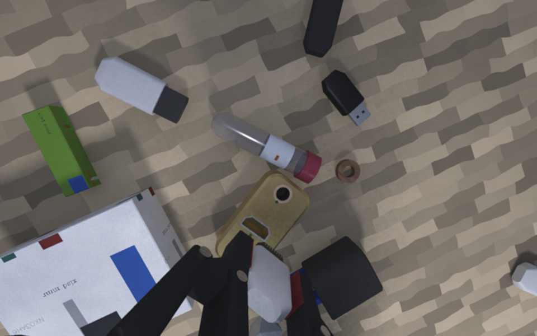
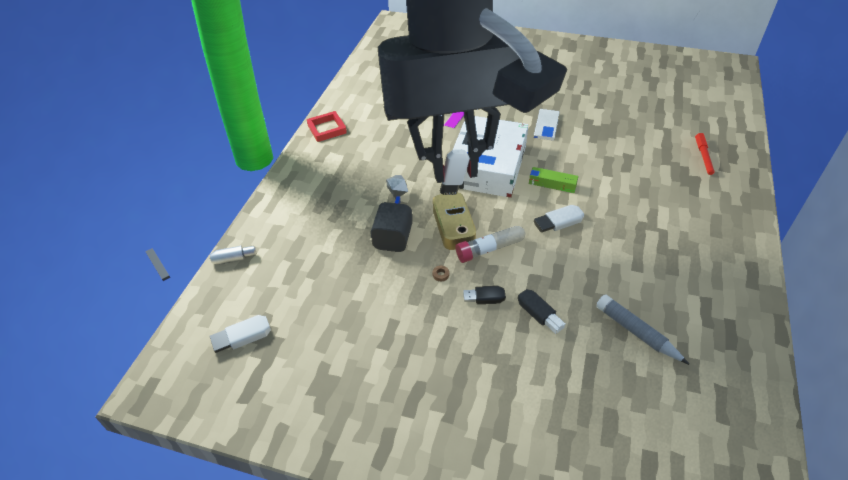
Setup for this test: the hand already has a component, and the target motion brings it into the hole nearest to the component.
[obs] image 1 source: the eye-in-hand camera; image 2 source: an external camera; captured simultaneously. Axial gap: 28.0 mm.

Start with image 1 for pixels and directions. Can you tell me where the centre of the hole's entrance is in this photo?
(256, 227)
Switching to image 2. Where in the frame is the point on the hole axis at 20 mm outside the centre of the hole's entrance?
(455, 197)
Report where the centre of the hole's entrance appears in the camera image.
(455, 211)
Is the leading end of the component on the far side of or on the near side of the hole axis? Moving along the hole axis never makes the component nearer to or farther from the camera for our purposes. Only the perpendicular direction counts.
near side
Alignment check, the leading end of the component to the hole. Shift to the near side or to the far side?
far side
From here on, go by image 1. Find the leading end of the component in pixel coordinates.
(269, 253)
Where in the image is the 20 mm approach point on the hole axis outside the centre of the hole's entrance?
(259, 239)
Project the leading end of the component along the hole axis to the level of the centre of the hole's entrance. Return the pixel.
(264, 234)
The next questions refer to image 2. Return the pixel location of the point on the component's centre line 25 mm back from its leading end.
(453, 174)
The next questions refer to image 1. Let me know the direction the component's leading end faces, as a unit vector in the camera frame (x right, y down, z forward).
[0.05, -0.02, 1.00]
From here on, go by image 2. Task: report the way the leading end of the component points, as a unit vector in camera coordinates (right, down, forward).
[-0.17, 0.71, 0.68]
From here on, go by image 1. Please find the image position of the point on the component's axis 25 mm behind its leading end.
(267, 272)
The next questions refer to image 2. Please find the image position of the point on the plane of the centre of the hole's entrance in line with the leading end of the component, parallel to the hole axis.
(448, 211)
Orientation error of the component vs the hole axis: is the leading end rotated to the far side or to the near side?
near side
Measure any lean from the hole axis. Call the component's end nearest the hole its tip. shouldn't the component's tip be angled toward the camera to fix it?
no
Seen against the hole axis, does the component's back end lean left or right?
right
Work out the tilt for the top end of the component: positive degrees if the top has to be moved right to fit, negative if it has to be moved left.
-11°
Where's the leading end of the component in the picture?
(448, 193)
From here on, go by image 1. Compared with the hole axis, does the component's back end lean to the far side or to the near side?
near side
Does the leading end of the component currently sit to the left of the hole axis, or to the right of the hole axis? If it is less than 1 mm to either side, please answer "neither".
right
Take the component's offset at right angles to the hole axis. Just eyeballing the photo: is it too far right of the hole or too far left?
It's too far right.
